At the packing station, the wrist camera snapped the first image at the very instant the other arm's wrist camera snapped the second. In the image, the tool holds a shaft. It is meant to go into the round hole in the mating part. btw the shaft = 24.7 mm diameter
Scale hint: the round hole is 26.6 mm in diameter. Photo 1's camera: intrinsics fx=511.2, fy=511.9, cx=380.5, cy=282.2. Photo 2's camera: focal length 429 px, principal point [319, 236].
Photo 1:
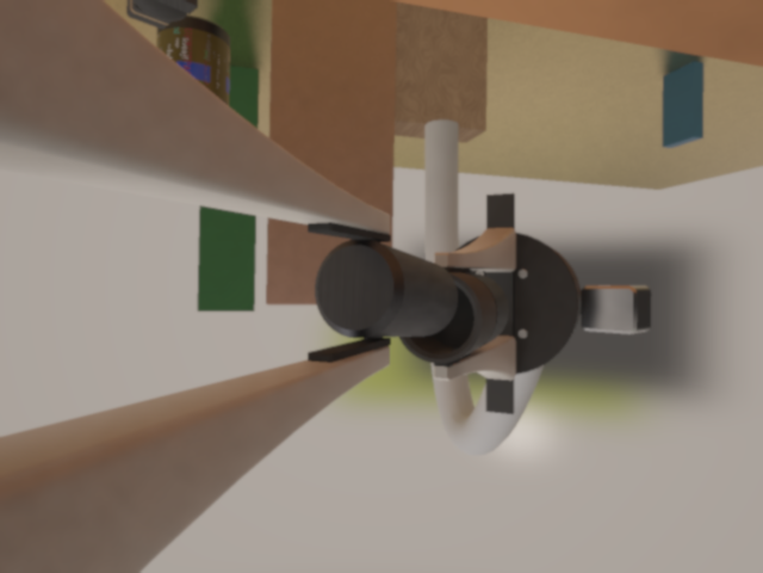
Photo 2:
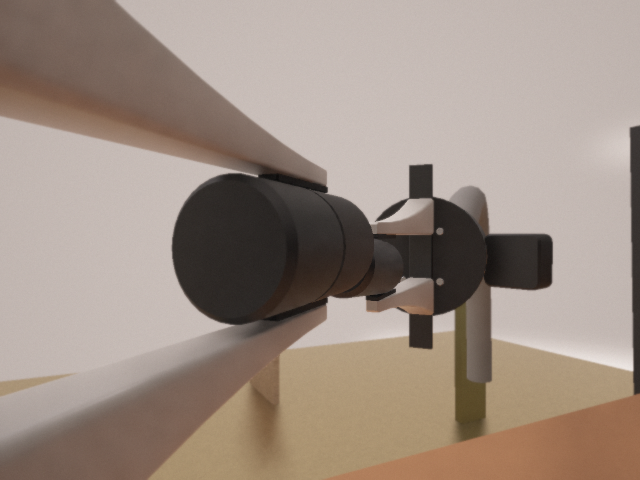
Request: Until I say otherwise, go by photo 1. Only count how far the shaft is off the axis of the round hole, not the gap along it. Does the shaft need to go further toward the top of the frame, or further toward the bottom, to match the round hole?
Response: Further toward the bottom
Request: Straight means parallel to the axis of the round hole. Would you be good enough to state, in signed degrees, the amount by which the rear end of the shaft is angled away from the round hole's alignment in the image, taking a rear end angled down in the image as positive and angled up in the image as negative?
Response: -5°
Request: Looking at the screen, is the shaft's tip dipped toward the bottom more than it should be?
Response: Yes
